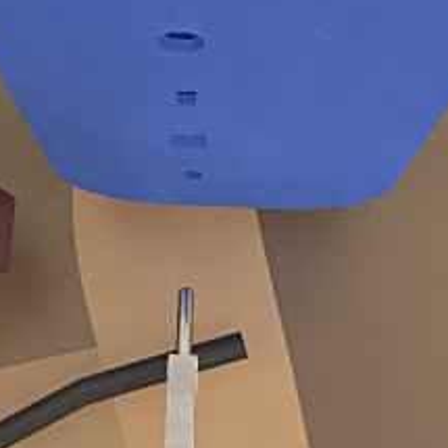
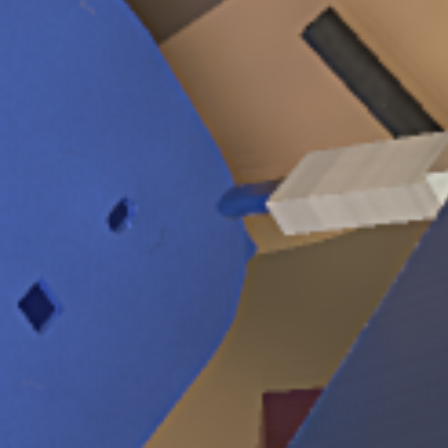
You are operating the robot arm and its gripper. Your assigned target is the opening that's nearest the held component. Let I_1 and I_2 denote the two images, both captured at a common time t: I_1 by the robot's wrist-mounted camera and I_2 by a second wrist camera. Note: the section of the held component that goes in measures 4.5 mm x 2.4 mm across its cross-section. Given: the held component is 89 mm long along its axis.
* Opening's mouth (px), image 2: (122, 215)
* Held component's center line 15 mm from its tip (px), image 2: (325, 189)
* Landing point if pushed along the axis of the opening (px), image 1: (192, 175)
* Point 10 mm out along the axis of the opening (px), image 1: (189, 235)
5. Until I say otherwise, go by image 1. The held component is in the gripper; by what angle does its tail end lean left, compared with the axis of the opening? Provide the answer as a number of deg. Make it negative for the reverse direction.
0
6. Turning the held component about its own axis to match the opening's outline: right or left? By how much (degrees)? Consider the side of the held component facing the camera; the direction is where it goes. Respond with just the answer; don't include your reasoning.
0 deg
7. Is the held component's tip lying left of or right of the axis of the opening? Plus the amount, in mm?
0 mm
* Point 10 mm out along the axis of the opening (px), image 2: (177, 208)
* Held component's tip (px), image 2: (227, 202)
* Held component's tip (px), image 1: (186, 289)
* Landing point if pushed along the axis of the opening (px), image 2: (121, 216)
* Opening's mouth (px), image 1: (192, 175)
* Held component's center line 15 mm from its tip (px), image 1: (182, 385)
